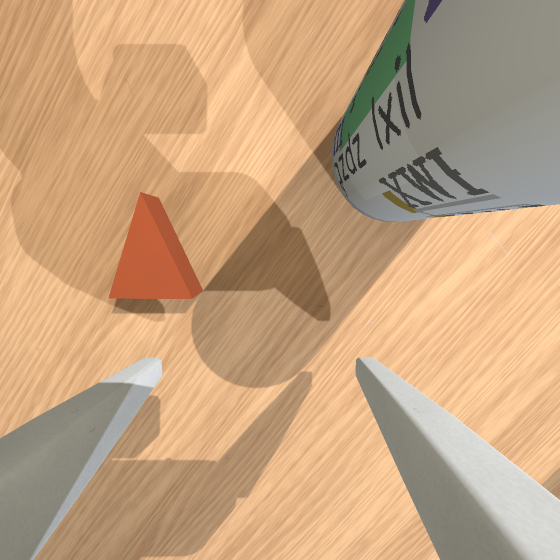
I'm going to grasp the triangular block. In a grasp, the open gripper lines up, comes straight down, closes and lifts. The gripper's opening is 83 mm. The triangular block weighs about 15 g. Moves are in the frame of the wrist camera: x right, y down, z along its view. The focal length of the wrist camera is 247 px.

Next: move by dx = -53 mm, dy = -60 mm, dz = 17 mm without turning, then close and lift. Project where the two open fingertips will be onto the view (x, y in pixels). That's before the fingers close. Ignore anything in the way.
(71, 234) and (238, 234)

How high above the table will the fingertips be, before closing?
8 mm

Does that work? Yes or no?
Yes

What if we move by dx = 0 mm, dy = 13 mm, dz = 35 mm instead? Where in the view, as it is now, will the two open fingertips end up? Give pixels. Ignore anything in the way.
(191, 368) and (336, 368)
